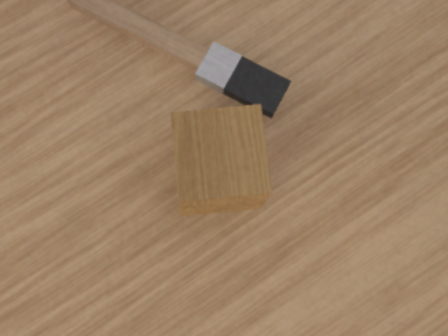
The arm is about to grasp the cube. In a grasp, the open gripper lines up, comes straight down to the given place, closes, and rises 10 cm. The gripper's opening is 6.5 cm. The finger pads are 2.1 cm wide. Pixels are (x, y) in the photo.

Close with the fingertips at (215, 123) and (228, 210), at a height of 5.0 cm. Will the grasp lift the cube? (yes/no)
no
